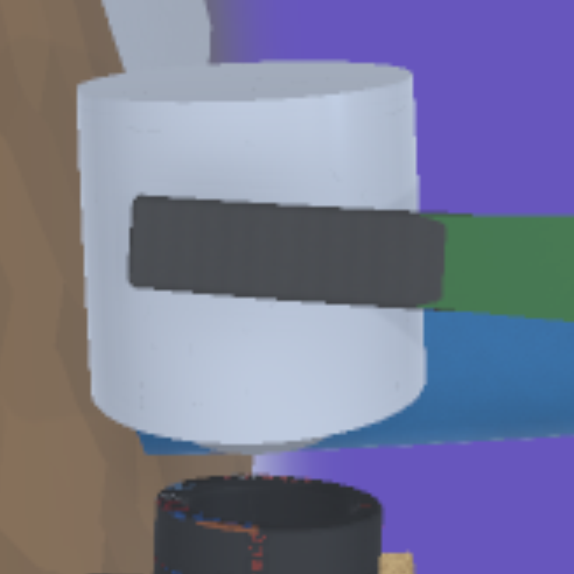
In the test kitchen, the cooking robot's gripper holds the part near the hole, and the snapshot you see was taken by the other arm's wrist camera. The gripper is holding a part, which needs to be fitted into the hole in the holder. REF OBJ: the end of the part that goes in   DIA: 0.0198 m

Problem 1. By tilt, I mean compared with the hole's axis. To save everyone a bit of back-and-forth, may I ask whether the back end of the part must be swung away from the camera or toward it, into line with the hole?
Away
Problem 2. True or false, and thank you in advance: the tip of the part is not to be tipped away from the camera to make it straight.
True
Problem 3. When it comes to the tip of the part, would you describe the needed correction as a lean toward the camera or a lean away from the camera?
Toward
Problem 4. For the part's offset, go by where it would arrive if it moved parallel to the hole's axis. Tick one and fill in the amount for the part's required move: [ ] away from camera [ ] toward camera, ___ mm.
Toward camera, 7.2 mm
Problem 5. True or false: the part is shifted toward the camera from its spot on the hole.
False
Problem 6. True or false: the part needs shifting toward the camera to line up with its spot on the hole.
True
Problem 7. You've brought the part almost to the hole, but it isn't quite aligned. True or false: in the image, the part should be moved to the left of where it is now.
False
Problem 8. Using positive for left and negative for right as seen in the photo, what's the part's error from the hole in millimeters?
+1.5 mm
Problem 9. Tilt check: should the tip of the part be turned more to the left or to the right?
left
